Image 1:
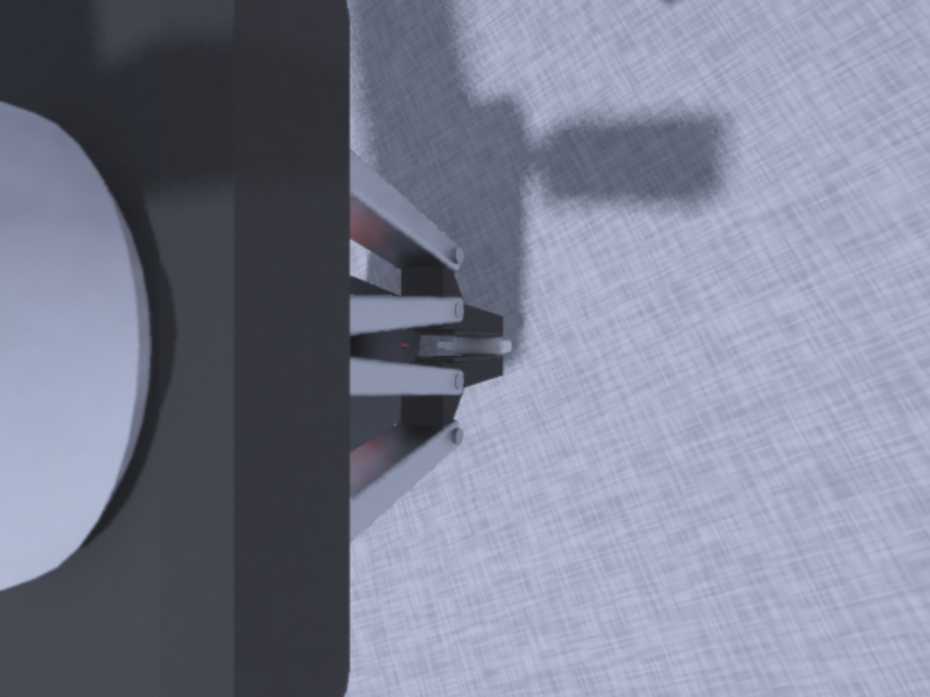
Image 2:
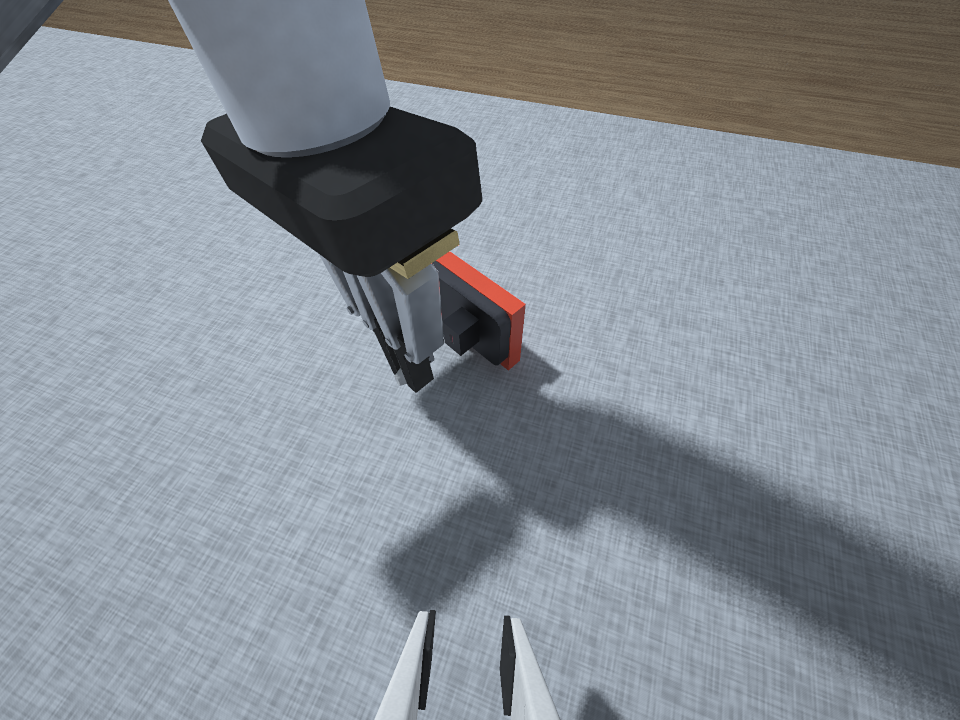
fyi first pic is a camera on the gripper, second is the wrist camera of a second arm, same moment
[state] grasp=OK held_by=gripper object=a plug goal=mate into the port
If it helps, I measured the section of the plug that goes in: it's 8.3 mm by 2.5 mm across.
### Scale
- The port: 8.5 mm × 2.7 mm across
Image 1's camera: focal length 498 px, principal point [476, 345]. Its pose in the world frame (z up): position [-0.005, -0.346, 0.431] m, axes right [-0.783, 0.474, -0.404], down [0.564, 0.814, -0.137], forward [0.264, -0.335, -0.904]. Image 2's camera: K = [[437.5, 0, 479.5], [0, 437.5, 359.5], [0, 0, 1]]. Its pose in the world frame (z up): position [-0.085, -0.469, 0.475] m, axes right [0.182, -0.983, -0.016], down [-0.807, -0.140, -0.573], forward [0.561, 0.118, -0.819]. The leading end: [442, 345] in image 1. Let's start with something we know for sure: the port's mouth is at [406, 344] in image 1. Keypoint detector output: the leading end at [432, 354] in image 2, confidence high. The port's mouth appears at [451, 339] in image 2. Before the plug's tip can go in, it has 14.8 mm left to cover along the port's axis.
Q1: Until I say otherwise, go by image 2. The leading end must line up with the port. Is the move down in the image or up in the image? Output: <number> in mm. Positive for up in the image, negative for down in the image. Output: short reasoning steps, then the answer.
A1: Leading end at [432, 354], port at [451, 339]
Gap along the axis ≈ 14.8 mm
Pushed straight in, it lands at [451, 340]
Its miss has a component of 0.9 px down in the image
Scale that way ≈ 1.72 px/mm
Offset = 0.9 / 1.72 = 0.5 mm
Answer: +0.5
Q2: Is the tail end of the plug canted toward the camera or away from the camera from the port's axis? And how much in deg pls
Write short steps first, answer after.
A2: If it were straight, the plug would be seen about 71° from end-on
It's seen about 72° from end-on
Its tail end leans 72 - 71 = 1° away from the camera, so its leading end points toward the camera
Answer: away, 1°
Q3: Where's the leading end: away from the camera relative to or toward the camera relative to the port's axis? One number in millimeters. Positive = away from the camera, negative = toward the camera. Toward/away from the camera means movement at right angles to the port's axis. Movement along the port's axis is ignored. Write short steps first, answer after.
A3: Image 2: leading end at [432, 354], port at [451, 339]
Image 1: leading end at [442, 345], port at [406, 344]
Let g be the gap along the axis, d the offset away from image 2's camera, and s the offset downward in image 2
s ≈ 0.5 mm
In image 2 it looks 14.0 mm out along the axis: 0.93 g + 0.38 d = 14.0
In image 1 it looks 0.1 mm across the axis (down is positive): 0.64 d - 0.77 s = 0.1
Solving: g = 14.7 mm, d = 0.8 mm
Answer: +0.8
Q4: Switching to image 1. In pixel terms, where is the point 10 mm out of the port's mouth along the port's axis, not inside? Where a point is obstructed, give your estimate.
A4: [429, 344]
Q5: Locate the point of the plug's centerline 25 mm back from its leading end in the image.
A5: [506, 346]
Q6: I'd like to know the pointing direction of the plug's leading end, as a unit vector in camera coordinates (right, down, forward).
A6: [-0.91, -0.02, 0.41]
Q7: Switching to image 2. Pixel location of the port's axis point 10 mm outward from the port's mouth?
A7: [438, 349]
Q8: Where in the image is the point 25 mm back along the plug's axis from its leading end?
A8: [397, 380]
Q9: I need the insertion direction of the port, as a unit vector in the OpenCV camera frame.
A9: [0.71, -0.58, 0.40]
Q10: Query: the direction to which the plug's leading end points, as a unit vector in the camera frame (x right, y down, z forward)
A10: [0.72, -0.57, 0.39]
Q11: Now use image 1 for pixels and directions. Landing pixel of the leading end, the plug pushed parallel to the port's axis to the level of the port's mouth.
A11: [407, 345]
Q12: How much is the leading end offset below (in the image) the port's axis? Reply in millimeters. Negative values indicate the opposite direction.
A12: +0.1
